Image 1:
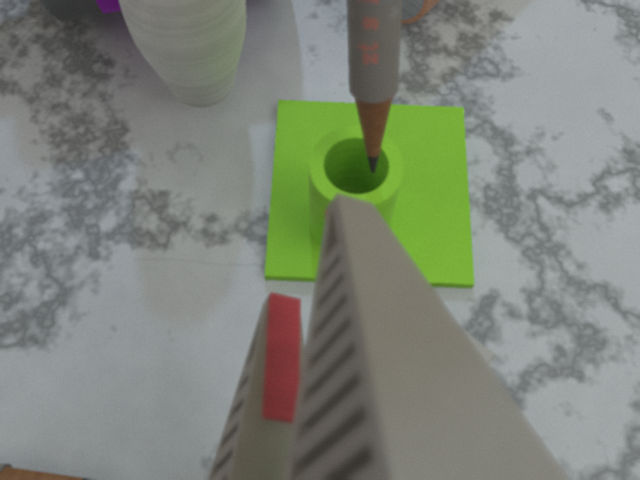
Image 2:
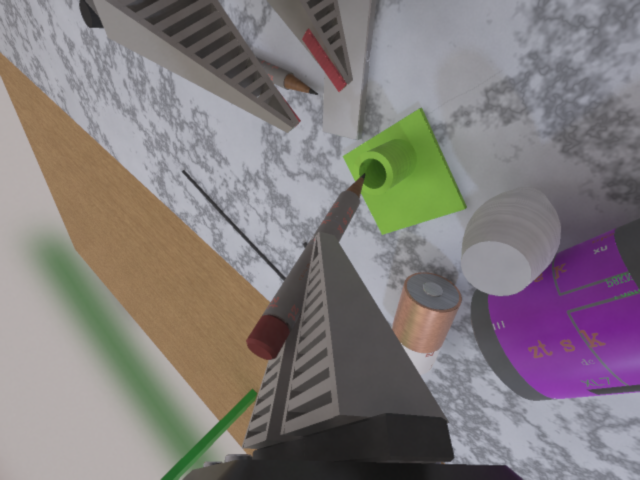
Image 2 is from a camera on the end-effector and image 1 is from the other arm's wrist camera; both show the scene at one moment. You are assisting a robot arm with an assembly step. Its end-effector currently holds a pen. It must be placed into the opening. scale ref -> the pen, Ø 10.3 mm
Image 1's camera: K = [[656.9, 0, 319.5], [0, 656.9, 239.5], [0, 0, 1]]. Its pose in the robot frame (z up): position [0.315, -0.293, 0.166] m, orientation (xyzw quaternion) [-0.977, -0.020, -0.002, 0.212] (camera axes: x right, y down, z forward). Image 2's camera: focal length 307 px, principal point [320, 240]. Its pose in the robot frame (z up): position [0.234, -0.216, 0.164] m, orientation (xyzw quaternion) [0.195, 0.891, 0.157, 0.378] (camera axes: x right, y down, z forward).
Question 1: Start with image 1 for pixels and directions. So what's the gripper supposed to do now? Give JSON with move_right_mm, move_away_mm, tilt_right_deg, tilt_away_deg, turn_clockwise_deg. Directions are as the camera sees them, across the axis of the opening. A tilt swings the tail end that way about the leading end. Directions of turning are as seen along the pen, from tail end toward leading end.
{"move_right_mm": -4.1, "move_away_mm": 1.2, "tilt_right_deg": 6, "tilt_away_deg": -17, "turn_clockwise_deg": 0}
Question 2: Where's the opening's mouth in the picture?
[356, 165]
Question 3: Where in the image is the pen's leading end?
[373, 171]
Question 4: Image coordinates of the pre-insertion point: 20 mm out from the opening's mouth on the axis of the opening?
[362, 115]
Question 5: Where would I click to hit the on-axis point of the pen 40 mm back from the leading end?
[374, 14]
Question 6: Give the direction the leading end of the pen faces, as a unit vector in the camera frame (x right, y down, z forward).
[0.05, 0.67, 0.74]
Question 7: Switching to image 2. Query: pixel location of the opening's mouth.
[372, 173]
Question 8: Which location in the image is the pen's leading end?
[364, 174]
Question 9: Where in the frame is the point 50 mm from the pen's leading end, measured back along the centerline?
[327, 237]
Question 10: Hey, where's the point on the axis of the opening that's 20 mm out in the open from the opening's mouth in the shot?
[350, 186]
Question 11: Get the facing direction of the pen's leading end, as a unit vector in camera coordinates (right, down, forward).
[0.39, -0.65, 0.65]
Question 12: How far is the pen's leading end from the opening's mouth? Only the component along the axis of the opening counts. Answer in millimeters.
0.3 mm
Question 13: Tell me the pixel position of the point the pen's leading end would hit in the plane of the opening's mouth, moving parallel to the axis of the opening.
[364, 173]
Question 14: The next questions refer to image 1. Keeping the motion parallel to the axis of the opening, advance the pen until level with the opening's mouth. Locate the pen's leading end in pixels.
[372, 172]
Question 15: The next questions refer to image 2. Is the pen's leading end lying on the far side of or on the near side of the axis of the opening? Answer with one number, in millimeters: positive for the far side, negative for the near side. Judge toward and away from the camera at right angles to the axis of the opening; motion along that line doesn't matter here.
3.8
